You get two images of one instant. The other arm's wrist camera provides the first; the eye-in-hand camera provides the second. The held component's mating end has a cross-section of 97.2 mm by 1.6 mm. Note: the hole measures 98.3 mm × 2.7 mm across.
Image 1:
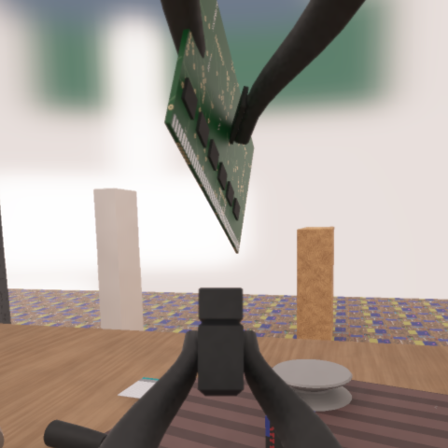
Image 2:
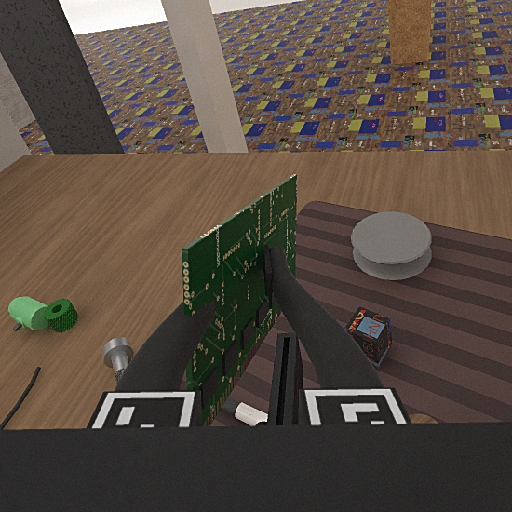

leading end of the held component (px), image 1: (212, 208)
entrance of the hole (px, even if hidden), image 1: (220, 307)
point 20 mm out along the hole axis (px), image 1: (220, 250)
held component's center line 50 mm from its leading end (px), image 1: (232, 87)
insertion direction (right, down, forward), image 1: [0.00, 0.99, -0.15]
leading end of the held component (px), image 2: (257, 347)
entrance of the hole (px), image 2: (279, 419)
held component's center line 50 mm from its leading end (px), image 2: (257, 214)
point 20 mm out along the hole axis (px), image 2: (271, 376)
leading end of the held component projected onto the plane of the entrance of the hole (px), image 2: (271, 424)
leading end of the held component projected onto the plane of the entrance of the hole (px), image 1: (212, 306)
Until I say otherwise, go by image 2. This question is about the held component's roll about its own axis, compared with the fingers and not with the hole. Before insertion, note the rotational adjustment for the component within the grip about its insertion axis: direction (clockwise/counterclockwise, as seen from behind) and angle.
Counterclockwise, 21.4°
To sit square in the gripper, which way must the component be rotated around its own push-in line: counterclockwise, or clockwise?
It must be rotated counterclockwise, by 21.4 degrees.
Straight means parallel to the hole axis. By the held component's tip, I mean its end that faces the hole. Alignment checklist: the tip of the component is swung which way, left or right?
left
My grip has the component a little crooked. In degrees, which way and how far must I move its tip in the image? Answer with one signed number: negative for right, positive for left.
-9.7°
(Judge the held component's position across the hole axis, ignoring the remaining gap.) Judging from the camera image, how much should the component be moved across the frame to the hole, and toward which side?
3.4 mm toward the right
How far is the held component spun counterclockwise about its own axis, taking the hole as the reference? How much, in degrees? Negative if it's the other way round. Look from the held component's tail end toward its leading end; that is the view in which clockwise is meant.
-12.9
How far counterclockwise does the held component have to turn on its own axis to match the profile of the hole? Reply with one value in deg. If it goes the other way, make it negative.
12.9
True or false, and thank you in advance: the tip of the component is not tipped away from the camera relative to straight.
True
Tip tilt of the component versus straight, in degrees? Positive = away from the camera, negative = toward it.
-3.8°
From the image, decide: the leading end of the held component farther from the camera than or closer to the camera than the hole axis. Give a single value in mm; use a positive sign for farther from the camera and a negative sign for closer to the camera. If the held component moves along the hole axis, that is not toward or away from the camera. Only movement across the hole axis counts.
-1.4
